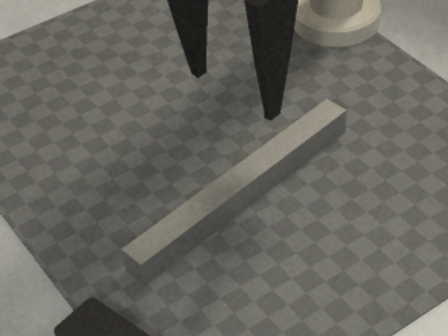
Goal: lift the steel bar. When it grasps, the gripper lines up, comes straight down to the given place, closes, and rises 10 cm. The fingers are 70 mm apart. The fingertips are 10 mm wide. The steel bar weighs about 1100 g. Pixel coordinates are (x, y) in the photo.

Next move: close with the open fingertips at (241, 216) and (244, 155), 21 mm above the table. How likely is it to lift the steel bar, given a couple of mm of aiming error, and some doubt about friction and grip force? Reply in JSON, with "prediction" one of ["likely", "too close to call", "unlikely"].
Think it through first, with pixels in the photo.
Way in: clear.
The fingers overlap it by 5 mm from their tips.
They meet a corner or a slope.
That's too steep for friction to hold.
Answer: {"prediction": "unlikely"}
